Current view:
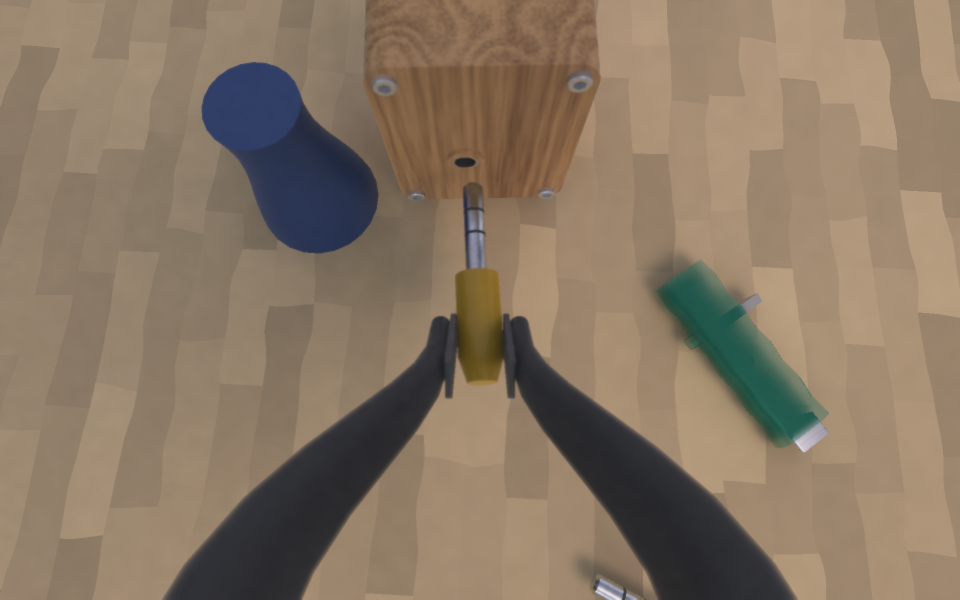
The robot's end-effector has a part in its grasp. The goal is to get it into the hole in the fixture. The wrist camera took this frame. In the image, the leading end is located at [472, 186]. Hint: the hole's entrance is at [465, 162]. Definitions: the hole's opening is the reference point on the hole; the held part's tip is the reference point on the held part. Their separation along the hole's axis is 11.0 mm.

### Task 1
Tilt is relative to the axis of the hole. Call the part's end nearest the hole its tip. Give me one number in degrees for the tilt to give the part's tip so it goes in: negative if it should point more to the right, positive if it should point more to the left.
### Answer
-2°
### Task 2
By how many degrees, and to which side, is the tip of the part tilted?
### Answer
2° to the left
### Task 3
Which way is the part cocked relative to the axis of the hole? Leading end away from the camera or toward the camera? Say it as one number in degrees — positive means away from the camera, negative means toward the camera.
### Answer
+6
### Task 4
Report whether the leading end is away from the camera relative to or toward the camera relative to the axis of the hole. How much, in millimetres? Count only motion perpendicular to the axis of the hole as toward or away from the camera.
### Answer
Toward, 6 mm
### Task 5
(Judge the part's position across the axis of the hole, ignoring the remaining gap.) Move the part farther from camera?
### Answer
Yes
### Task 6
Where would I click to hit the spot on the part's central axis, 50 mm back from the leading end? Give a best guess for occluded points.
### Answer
[480, 343]
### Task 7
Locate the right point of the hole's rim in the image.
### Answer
[475, 162]
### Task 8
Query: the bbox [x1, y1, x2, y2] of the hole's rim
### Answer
[454, 157, 475, 167]
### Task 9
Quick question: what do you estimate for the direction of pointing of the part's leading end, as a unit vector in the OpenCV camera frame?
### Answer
[-0.05, -0.95, 0.32]
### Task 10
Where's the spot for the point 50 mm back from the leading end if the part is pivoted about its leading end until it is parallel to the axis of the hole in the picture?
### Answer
[475, 346]
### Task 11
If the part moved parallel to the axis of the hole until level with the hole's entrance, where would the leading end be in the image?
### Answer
[471, 153]
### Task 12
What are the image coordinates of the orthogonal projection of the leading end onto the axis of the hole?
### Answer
[465, 193]
